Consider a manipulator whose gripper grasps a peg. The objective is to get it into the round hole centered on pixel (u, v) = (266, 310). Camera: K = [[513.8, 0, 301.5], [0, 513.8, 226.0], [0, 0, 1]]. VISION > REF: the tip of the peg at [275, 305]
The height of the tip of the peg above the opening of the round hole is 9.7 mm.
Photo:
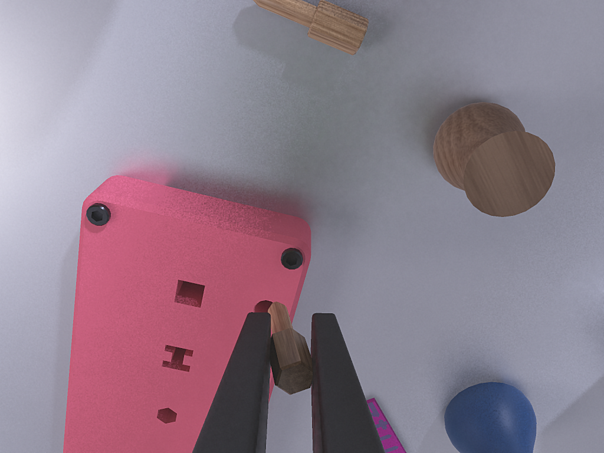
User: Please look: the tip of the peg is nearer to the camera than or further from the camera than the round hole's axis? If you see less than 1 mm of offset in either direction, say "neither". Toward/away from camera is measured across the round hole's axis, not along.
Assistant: Nearer
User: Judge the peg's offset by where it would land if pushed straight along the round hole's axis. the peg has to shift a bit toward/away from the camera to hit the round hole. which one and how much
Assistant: away, 8.6 mm
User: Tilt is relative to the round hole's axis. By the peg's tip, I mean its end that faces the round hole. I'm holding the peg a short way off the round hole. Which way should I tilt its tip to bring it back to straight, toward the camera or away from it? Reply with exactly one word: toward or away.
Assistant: toward
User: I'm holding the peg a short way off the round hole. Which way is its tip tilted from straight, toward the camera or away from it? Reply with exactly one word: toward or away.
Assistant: away
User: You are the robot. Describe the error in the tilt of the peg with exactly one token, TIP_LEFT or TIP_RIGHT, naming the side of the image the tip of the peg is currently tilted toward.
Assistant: TIP_LEFT
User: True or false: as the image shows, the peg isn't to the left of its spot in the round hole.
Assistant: True
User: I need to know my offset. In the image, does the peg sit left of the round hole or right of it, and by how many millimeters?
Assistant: Right of it, 2.6 mm
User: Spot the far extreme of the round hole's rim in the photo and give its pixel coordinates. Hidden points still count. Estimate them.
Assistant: [264, 320]
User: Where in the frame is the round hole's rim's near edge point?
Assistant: [267, 300]
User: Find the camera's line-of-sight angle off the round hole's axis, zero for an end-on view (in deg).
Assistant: 34.0°
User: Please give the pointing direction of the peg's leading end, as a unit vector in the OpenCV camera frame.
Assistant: [-0.19, -0.40, 0.90]
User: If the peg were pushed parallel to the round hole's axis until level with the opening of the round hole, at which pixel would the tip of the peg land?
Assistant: [277, 287]
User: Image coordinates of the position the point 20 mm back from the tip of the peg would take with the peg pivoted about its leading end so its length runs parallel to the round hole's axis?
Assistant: [270, 351]
